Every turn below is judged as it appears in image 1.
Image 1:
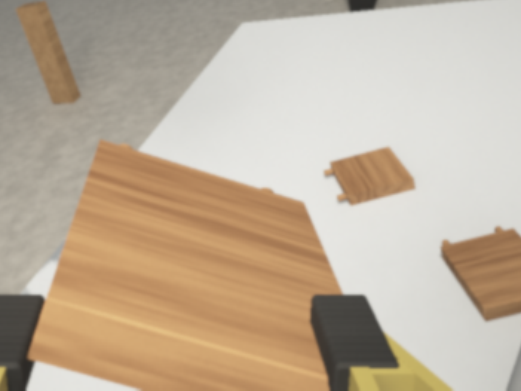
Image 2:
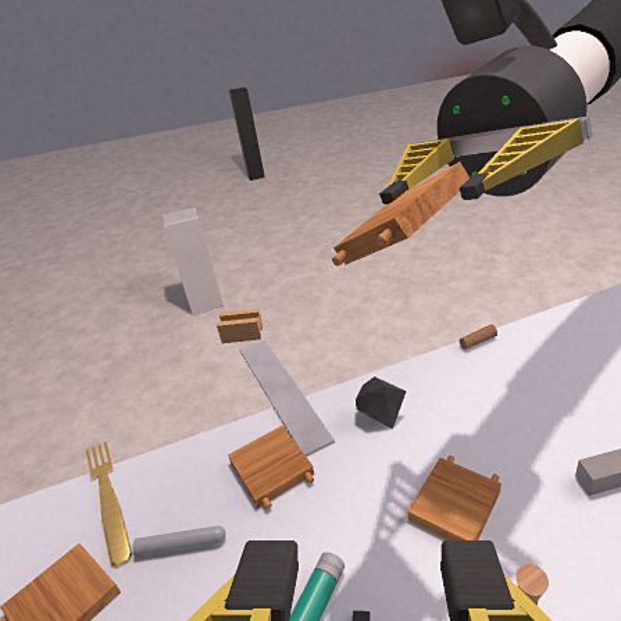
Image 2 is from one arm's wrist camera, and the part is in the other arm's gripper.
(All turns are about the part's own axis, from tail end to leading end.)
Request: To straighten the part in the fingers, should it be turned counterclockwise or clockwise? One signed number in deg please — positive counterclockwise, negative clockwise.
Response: +18
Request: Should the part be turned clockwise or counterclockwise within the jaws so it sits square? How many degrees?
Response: counterclockwise, 18°
